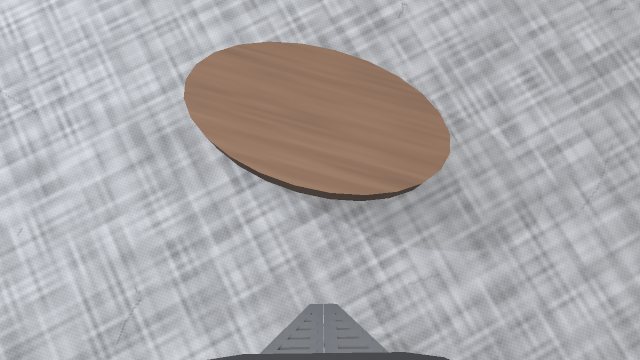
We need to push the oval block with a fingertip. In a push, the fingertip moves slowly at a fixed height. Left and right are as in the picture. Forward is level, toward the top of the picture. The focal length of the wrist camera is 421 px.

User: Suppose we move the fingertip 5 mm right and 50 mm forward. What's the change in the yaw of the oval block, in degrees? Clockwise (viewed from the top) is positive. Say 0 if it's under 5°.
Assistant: -11

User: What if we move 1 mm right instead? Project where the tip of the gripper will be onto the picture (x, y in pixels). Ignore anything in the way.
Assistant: (326, 309)

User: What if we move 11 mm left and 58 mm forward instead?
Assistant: (290, 135)
